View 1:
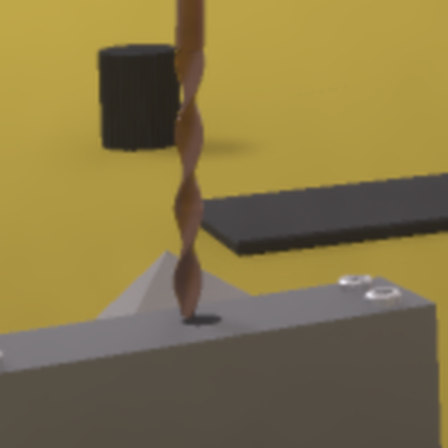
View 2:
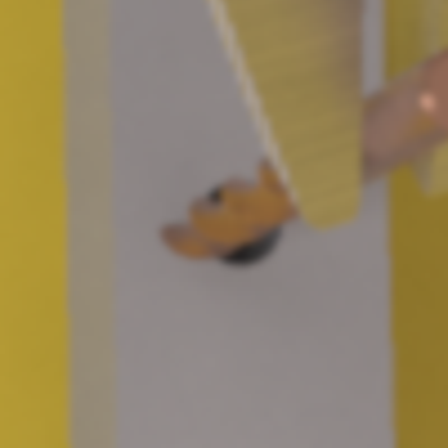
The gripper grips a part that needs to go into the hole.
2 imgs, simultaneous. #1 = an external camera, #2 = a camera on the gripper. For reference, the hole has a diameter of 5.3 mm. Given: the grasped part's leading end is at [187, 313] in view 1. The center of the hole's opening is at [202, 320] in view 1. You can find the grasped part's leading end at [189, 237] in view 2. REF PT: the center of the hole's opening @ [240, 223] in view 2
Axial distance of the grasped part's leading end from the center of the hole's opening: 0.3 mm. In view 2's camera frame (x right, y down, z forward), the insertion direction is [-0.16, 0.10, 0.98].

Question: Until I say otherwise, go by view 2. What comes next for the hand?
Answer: Swing the part's rear end 4.2 deg left, pivoting on its leading end. Move the part 3 mm right and 1 mm up in the image. Then push it straight in.
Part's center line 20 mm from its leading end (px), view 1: [188, 160]
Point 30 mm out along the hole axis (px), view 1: [192, 84]
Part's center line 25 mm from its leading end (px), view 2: [278, 189]
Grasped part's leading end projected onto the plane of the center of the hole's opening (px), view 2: [188, 237]
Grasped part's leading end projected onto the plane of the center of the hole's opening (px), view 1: [187, 315]
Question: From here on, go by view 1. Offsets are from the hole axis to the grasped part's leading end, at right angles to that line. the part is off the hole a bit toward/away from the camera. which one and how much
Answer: away, 3 mm
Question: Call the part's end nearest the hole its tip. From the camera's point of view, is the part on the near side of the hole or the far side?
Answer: The far side.
